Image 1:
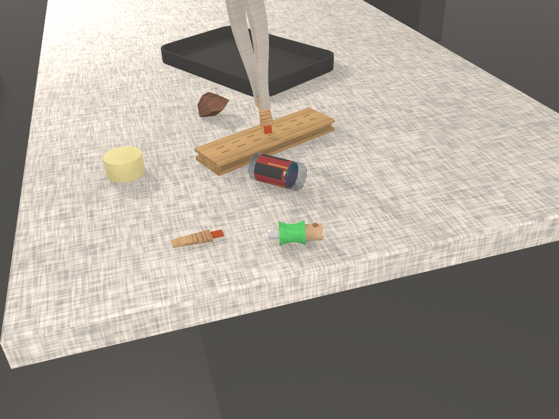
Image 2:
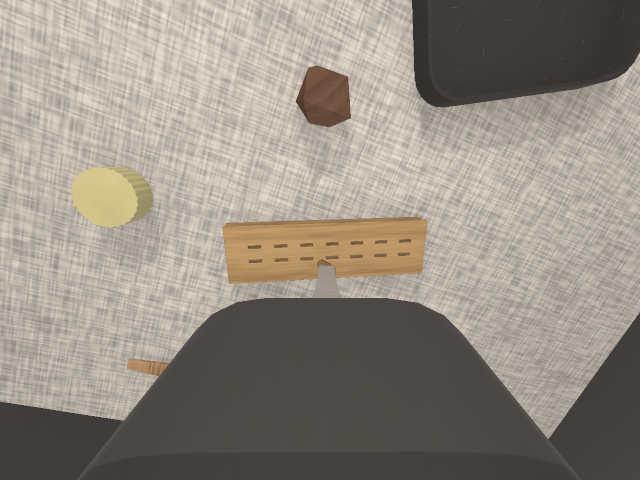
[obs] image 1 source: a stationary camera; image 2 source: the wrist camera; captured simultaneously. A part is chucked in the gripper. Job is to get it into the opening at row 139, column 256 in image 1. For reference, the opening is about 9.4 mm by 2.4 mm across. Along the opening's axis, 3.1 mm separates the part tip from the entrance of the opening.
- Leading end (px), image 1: (268, 133)
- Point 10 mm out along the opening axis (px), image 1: (256, 130)
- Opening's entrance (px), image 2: (307, 259)
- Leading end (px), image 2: (325, 262)
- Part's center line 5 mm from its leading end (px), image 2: (326, 264)
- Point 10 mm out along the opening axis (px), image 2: (307, 263)
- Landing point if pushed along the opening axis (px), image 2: (325, 260)
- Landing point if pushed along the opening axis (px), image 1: (268, 136)
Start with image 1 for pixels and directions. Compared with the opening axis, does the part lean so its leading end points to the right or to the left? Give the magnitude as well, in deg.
Right, 6 deg
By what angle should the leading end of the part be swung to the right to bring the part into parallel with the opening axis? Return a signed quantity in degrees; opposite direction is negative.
-6
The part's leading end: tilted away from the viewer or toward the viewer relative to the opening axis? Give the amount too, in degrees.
0 deg
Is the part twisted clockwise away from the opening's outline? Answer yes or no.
Yes
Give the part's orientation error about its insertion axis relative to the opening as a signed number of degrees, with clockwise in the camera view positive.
28°
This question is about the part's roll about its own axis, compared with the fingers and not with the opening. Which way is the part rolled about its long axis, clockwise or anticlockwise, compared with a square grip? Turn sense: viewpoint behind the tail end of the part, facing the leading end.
Clockwise
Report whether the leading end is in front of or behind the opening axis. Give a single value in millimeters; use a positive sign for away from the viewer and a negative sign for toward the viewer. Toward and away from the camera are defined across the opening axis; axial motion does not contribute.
+6.3
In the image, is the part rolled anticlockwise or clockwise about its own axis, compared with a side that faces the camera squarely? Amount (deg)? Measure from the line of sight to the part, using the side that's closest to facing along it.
Unclear from this view: somewhere between 14 deg clockwise and 45 deg anticlockwise. A closer look or another angle would help.
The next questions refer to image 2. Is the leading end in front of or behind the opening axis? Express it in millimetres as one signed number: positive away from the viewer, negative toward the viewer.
+5.2
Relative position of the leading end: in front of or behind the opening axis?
Behind
